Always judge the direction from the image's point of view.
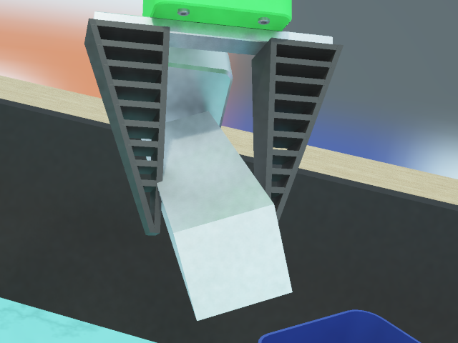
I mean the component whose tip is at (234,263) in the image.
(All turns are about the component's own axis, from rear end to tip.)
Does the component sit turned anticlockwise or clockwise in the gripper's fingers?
anticlockwise
